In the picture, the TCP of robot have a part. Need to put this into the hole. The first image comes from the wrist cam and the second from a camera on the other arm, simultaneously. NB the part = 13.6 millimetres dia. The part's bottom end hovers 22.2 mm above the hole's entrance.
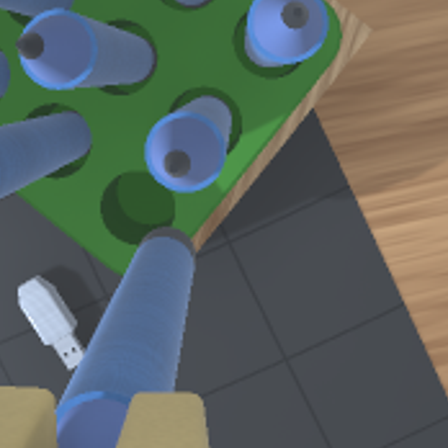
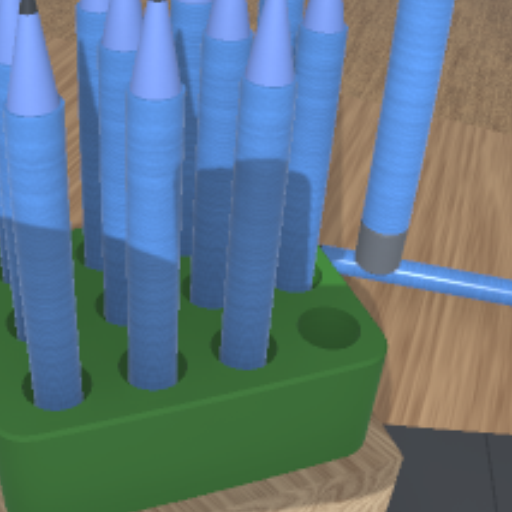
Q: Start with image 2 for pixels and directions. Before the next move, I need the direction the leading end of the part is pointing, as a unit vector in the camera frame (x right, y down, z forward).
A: [-0.07, 0.81, 0.59]

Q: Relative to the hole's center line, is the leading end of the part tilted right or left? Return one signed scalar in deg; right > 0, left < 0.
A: 0

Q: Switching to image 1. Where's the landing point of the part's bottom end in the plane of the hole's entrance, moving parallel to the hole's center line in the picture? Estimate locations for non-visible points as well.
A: x=173, y=238

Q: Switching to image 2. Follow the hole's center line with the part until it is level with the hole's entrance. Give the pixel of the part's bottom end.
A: x=364, y=320

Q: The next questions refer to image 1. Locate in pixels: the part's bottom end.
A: x=167, y=254

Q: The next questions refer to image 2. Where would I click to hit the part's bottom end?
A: x=376, y=263

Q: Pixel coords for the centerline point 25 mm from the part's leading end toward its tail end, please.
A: x=391, y=190

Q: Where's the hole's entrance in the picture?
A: x=329, y=327

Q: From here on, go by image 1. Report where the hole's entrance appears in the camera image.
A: x=137, y=208

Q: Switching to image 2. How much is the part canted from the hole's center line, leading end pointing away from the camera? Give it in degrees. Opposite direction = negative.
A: -1

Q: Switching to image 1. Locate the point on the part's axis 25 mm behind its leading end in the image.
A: x=159, y=276

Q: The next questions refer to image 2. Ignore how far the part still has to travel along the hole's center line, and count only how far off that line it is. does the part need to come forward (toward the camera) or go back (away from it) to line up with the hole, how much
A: forward, 6.4 mm

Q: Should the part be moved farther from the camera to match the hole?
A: No

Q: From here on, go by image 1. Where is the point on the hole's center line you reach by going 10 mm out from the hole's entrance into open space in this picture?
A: x=133, y=213
